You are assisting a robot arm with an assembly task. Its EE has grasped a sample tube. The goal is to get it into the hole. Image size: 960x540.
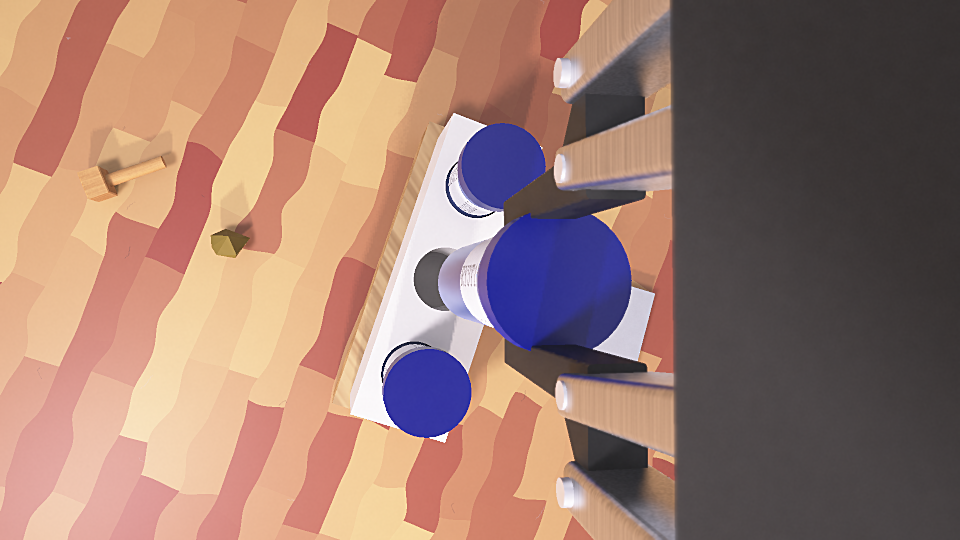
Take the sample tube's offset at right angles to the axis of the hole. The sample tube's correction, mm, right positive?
-1.5 mm
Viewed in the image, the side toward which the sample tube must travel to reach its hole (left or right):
Left
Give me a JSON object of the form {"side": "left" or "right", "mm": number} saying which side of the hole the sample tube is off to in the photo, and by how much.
{"side": "right", "mm": 1.5}
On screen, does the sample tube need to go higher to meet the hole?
Yes
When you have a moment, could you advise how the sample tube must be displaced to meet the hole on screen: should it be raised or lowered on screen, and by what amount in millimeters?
Raised, 1.5 mm
